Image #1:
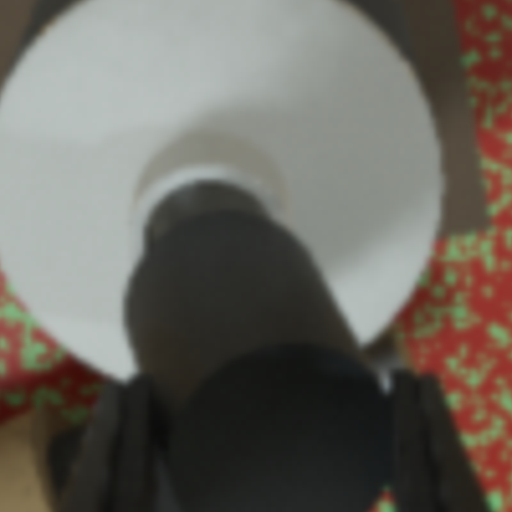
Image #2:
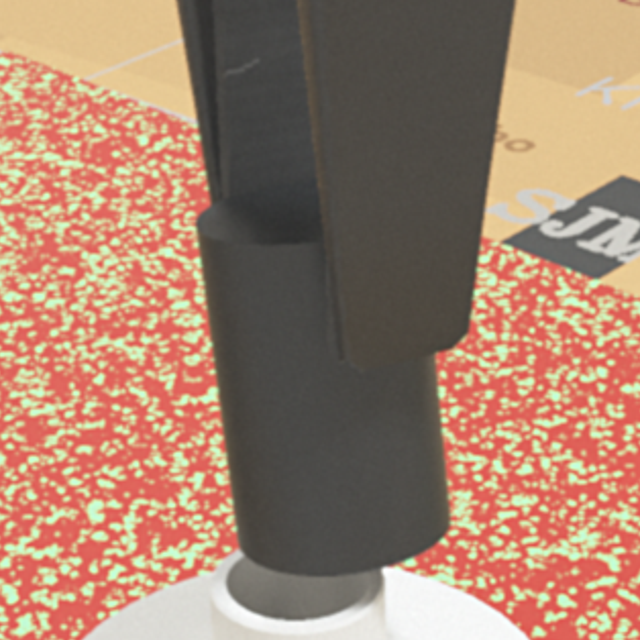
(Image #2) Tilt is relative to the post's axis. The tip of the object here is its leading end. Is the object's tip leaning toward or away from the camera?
It's leaning toward the camera.
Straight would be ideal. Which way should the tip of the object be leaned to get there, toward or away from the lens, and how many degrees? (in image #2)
Away from the lens, 9°
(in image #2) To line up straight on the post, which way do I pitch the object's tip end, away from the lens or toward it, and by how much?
Away from the lens, 9°
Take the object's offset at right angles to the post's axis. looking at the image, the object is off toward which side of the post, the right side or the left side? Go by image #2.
the right side
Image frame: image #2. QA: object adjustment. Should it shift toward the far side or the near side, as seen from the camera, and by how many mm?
Near side, 3.3 mm
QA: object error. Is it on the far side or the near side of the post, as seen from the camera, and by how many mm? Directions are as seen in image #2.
Far side, 3.3 mm
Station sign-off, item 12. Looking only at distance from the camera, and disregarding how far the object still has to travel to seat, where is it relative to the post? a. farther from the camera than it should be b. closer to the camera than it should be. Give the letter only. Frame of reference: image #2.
a
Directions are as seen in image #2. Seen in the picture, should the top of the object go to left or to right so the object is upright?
right
